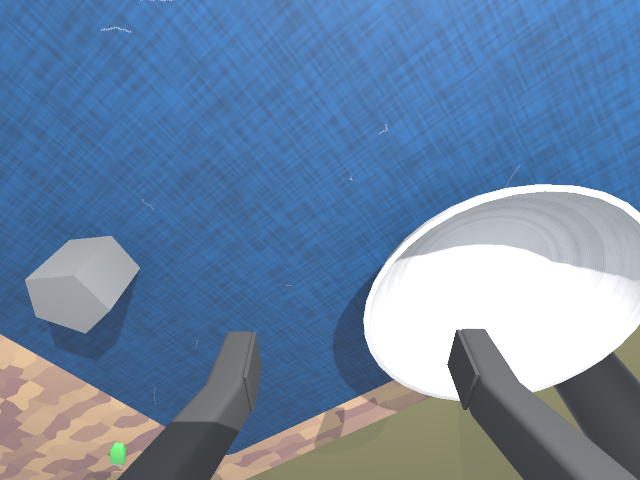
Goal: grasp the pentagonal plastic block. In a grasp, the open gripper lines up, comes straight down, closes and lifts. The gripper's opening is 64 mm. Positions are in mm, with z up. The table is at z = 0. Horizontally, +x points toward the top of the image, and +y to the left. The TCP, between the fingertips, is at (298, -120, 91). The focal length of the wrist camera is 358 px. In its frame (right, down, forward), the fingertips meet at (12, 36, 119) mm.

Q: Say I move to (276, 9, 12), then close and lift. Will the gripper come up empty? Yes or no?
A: No
